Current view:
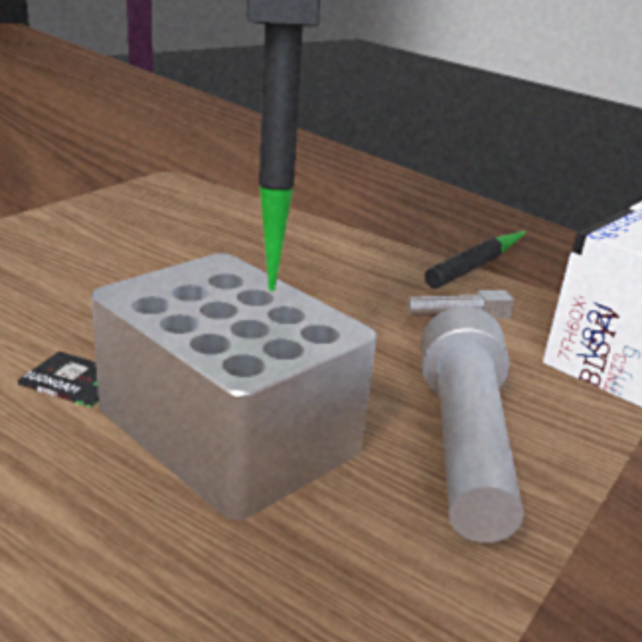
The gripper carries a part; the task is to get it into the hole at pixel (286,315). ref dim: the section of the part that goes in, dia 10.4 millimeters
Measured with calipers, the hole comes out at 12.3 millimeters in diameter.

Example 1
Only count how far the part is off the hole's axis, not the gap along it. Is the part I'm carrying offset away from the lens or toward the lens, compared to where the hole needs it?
It's offset away from the lens.
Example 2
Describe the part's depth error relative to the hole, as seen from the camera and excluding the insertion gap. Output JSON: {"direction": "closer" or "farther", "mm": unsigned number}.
{"direction": "farther", "mm": 2}
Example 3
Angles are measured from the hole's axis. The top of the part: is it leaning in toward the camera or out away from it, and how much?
Out away from the camera, 9 degrees
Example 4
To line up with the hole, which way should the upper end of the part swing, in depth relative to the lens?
Toward the lens
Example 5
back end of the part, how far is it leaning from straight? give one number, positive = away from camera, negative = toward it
+9°
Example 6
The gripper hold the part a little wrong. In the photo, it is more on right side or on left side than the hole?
Left side
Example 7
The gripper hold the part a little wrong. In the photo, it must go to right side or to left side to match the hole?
Right side
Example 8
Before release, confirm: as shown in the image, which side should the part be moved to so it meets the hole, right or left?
Right
